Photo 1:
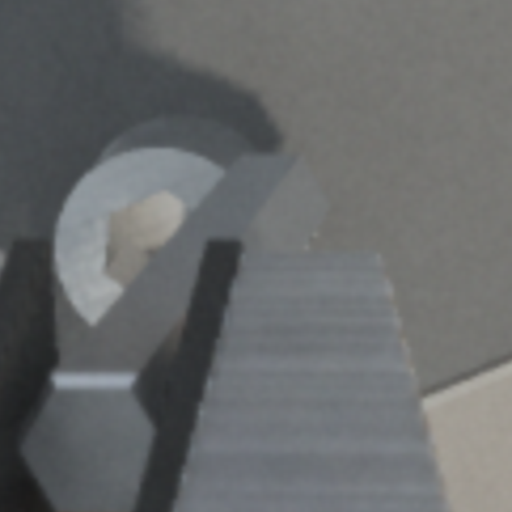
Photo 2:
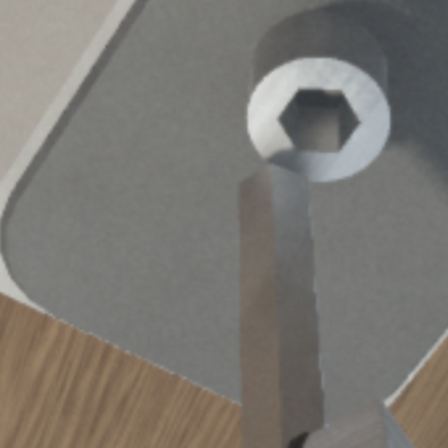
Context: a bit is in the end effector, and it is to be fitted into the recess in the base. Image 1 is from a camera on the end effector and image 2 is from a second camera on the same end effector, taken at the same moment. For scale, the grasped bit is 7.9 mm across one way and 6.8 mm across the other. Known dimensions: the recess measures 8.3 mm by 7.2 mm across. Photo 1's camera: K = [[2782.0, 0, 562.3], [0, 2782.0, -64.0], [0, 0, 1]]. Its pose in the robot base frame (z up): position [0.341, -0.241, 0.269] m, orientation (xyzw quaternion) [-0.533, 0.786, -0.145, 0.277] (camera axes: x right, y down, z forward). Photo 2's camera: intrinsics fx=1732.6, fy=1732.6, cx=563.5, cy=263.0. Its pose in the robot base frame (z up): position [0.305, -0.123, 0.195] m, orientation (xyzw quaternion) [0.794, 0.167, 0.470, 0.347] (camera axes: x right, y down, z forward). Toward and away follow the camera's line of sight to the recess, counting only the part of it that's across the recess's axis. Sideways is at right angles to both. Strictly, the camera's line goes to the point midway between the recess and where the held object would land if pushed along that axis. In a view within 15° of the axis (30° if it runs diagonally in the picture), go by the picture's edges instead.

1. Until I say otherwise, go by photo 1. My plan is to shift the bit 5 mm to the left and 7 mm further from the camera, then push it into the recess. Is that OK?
No. Tilt the bit's tail end 2.6° to the right, pivoting on its leading end. Turn it 23.4° anticlockwise, as seen from its tail end. Then make that move, and push it straight in.
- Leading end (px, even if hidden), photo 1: [272, 203]
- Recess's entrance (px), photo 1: [159, 250]
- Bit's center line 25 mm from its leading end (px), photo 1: [211, 287]
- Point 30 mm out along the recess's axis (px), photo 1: [77, 386]
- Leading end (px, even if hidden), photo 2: [275, 194]
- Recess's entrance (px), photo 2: [319, 120]
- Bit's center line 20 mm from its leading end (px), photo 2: [279, 313]
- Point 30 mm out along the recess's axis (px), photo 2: [316, 292]
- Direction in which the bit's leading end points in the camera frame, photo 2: [-0.16, -0.57, 0.80]
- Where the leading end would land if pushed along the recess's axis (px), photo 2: [275, 184]
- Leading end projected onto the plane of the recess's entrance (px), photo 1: [275, 197]
